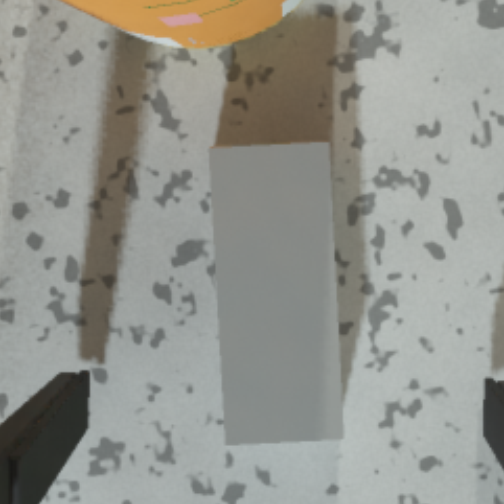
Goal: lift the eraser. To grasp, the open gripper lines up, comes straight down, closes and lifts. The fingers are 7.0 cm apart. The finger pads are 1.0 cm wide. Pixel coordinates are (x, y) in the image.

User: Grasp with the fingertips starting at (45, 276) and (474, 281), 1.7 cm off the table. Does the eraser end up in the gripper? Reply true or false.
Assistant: false
